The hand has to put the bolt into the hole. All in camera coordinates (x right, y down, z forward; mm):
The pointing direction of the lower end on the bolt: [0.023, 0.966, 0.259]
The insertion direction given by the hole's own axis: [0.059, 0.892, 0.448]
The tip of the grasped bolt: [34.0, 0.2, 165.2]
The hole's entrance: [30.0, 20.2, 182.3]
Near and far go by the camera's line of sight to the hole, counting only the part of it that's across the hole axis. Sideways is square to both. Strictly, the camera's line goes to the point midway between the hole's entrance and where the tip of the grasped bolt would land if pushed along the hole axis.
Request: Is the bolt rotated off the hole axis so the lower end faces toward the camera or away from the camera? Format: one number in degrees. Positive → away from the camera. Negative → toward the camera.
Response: -12
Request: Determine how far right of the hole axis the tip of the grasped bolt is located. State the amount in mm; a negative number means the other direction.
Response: 6.6
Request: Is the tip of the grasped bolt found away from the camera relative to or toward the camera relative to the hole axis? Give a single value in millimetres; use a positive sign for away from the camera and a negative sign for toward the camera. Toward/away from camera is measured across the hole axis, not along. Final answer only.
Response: -5.3
